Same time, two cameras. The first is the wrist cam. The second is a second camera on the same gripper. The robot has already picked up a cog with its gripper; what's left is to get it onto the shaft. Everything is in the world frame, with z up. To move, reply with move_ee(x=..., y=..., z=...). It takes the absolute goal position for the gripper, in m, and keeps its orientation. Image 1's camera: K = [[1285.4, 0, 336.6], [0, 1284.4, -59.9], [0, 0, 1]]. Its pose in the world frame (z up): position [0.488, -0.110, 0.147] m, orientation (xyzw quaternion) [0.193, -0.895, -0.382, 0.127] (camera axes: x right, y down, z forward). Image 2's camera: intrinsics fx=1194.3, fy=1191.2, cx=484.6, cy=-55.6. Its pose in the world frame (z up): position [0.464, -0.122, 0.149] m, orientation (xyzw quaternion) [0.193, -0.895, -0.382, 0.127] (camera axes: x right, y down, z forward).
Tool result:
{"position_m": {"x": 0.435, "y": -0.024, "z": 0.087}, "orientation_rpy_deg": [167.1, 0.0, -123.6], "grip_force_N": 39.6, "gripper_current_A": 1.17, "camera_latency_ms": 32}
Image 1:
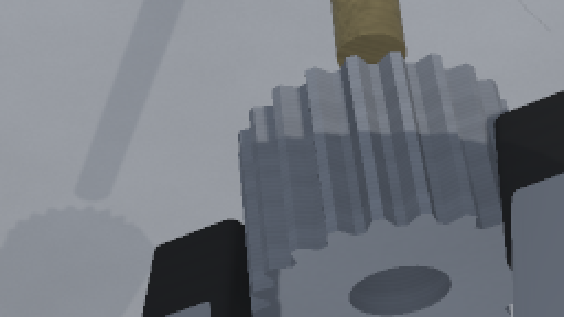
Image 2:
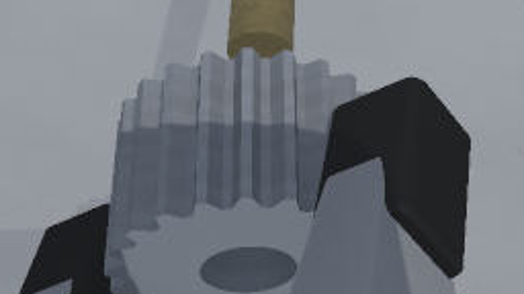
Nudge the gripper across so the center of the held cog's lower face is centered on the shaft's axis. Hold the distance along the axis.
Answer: move_ee(x=0.435, y=-0.025, z=0.087)

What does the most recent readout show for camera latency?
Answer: 32 ms
